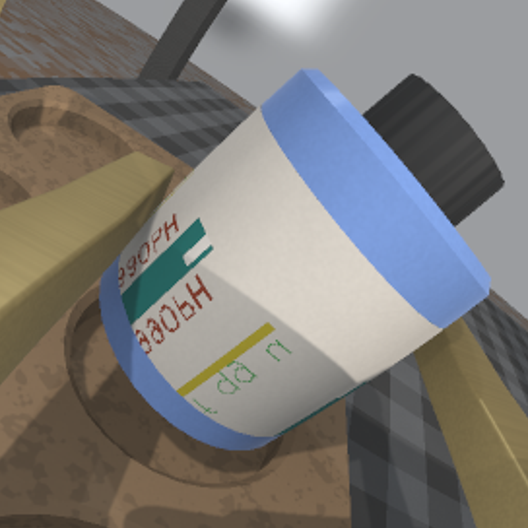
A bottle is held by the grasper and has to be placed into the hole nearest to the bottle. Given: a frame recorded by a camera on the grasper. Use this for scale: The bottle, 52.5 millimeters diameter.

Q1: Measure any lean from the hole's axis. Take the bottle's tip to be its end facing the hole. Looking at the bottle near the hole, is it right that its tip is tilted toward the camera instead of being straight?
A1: Yes
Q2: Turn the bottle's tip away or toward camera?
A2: away
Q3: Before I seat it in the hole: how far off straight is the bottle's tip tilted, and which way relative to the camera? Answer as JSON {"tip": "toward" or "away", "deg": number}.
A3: {"tip": "toward", "deg": 4}
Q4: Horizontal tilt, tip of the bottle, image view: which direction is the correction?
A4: Right
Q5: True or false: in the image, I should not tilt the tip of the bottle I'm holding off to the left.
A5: True
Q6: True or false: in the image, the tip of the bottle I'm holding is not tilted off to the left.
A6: False
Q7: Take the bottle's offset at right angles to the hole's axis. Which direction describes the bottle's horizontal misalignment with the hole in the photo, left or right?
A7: Left
